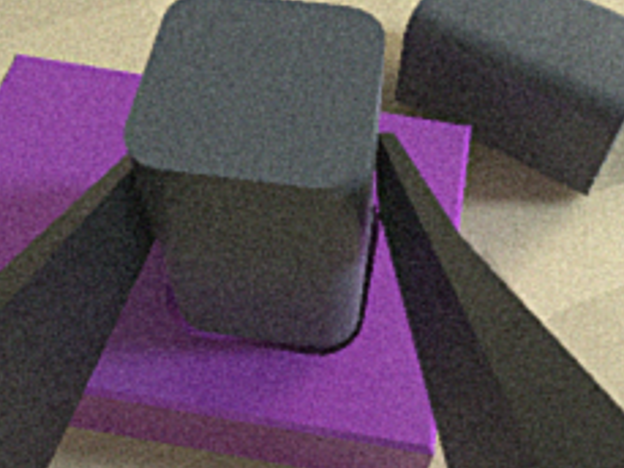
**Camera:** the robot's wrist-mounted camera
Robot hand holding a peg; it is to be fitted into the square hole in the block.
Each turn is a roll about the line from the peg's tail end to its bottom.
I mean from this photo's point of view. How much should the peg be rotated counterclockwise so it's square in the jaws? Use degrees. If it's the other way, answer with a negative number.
+10.5
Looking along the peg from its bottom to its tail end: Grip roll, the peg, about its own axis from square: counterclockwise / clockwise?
counterclockwise
